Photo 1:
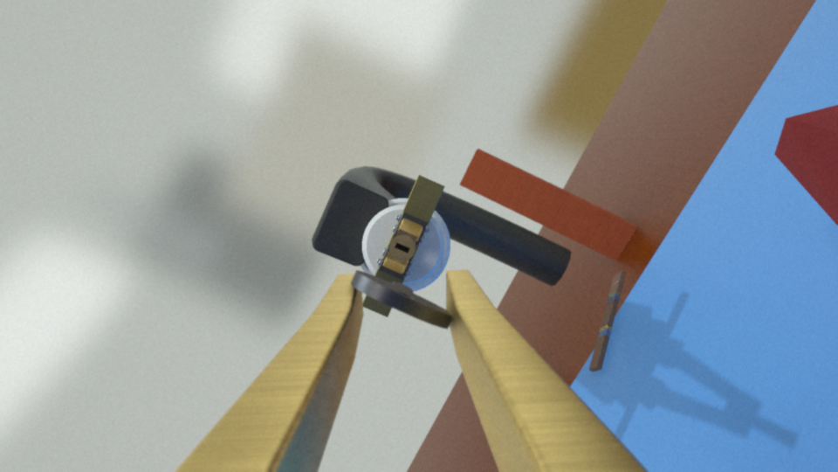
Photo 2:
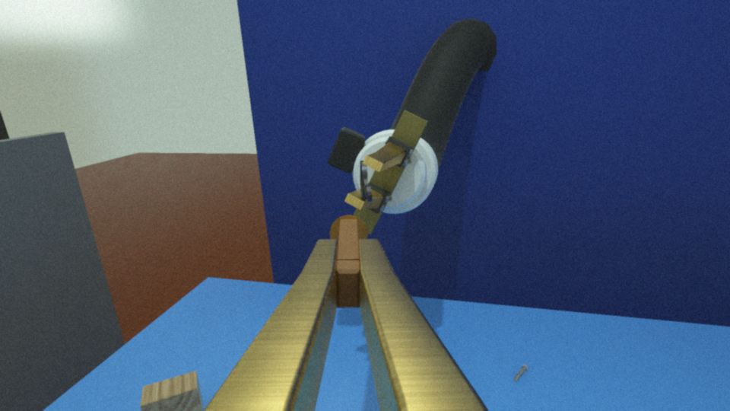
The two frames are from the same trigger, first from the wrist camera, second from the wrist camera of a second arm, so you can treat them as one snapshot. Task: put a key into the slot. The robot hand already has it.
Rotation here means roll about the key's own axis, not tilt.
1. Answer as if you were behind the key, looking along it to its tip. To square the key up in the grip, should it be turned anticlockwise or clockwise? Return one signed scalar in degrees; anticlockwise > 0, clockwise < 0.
27
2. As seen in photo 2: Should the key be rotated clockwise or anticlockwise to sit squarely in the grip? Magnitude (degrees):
clockwise, 27°
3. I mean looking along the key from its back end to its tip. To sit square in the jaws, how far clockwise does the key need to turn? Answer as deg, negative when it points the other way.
-27
